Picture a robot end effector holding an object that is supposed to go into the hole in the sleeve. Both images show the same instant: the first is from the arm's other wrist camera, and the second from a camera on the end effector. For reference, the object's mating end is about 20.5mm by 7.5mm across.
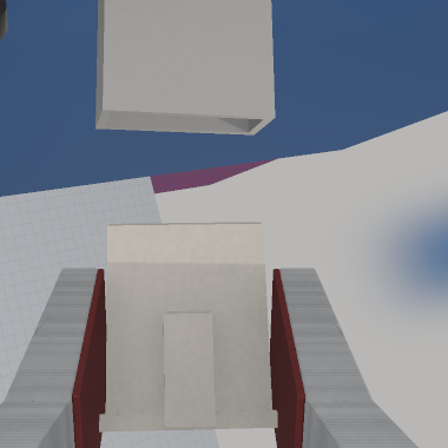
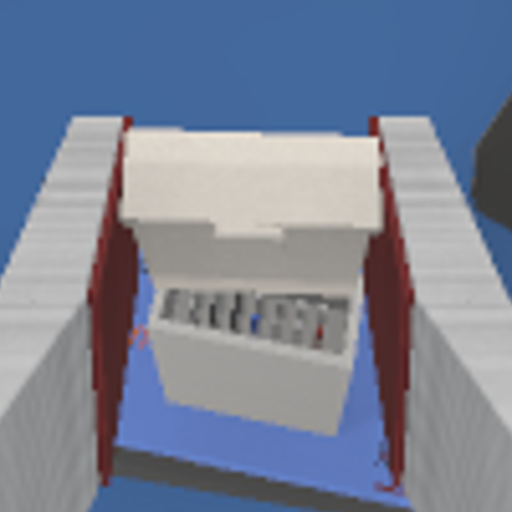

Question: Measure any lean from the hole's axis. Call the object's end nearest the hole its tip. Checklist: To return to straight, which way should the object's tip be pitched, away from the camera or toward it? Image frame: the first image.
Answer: The tip should be pitched 5° toward the camera.

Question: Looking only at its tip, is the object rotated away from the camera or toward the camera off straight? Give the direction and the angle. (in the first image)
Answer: Away from the camera, 5°

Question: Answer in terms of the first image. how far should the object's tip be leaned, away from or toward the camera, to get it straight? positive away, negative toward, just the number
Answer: -5°
